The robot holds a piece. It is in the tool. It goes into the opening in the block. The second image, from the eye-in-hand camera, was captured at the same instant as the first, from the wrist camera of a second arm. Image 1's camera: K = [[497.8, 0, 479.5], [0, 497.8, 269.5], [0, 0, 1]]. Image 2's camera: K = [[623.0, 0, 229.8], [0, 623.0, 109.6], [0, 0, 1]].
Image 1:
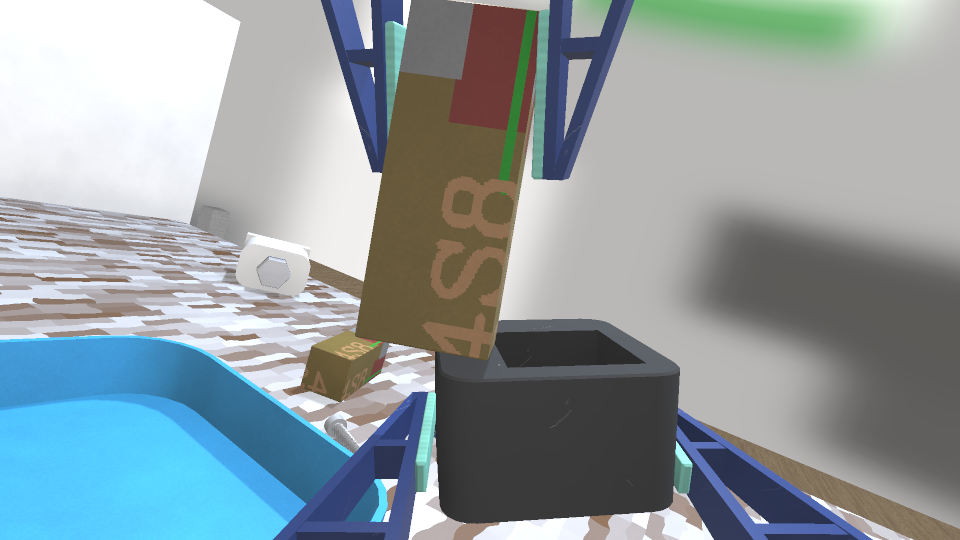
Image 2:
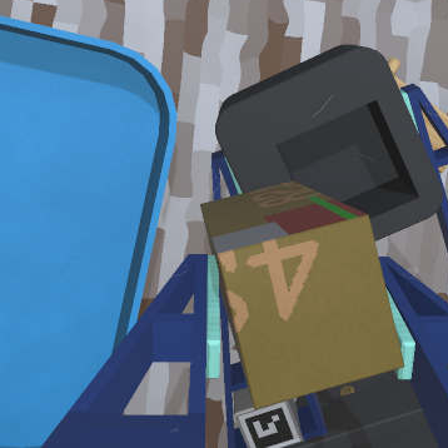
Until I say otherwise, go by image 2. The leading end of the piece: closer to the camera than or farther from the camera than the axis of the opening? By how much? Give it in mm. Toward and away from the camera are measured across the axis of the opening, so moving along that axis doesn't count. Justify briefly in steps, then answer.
Image 2: tip at (257, 238), opening at (347, 171)
Image 1: tip at (432, 340), opening at (559, 346)
Let g be the gap along the axis, d the offset away from image 2's camera, and s the offset to the right in image 2
s ≈ -26.8 mm
In image 2 it looks 1.3 mm out along the axis: 0.28 g + 0.92 d + 0.29 s = 1.3
In image 1 it looks 0.0 mm out along the axis: 0.96 g - 0.26 d + 0.04 s = 0.0
Solving: g = 3.5 mm, d = 8.8 mm
Answer: Farther, 8.8 mm
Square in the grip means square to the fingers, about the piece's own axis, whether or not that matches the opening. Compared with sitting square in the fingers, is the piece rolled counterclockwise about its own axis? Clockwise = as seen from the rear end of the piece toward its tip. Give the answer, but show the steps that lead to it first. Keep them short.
Across its tip, its midline runs from (211, 251) to (303, 227)
Square in the fingers, that would run from (209, 238) to (304, 239)
So it's rolled about 15° counterclockwise
Answer: Yes
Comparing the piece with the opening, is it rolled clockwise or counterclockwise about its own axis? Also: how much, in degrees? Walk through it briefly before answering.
Across its tip, its midline runs from (211, 251) to (303, 227)
Matched to the opening, that would run from (214, 260) to (300, 217)
So it's rolled about 12° clockwise
Answer: Clockwise, 12°
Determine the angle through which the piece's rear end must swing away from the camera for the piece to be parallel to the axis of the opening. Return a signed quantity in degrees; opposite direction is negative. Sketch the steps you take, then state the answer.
Tip at (257, 238)
50 mm back along its center line: (296, 290)
If it were straight, that would be at (263, 337)
The difference has a component of 32.7 px closer to the camera
At about 5.53 px/mm, that's 32.7 / 5.53 = 5.9 mm
Its rear end leans asin(5.9 / 50) = 7° that way, so its tip points farther from the camera
Answer: 7
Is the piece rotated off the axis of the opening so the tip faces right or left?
Left
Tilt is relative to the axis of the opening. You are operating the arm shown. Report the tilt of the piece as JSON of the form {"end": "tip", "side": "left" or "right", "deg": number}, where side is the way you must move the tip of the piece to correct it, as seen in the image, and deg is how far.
{"end": "tip", "side": "right", "deg": 9}
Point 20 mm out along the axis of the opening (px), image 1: (561, 255)
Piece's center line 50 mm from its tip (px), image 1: (473, 95)
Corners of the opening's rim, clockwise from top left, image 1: (488, 332), (597, 330), (646, 363), (507, 367)
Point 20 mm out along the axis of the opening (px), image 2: (362, 192)
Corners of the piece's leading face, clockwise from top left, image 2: (199, 204), (292, 180), (314, 273), (222, 298)
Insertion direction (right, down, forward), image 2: [0.02, -0.13, 0.99]
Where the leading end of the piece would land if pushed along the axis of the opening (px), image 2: (257, 234)
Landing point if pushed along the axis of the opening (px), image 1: (432, 357)
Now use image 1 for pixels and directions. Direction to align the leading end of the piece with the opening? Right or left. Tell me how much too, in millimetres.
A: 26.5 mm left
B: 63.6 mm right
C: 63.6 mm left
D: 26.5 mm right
D
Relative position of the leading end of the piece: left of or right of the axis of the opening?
Left
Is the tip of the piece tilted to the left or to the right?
The tip is tilted to the left.
